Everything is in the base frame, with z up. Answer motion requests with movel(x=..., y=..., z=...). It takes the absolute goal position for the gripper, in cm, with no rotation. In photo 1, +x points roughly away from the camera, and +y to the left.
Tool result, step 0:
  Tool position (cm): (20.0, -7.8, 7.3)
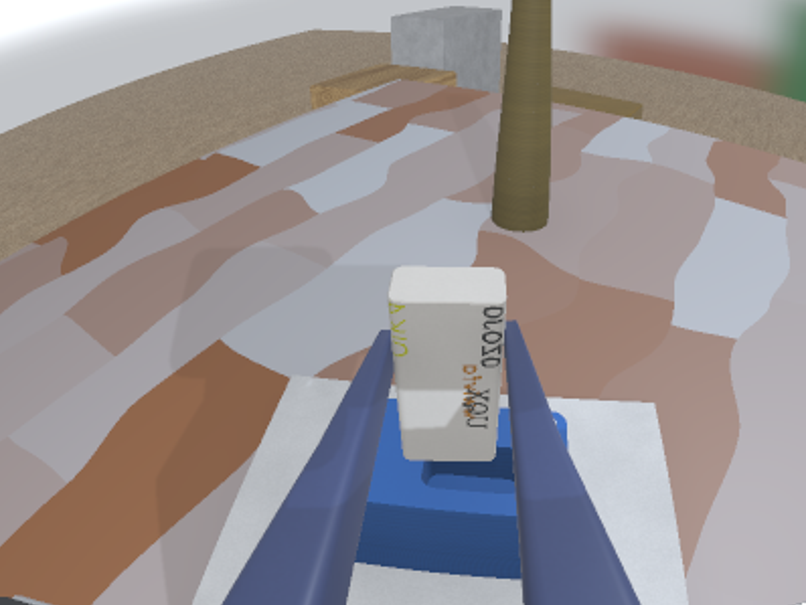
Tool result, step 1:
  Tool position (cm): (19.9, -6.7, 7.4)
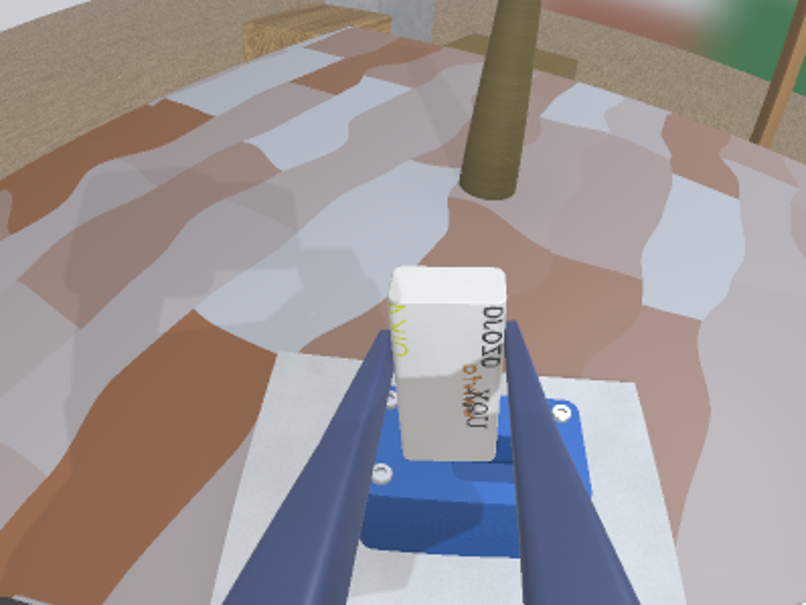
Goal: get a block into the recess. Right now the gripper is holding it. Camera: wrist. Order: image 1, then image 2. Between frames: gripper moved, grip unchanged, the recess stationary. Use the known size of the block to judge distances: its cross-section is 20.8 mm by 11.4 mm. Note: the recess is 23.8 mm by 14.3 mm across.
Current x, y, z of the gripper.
(19.9, -6.7, 7.4)

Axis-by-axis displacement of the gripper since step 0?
(-0.1, 1.1, 0.1)
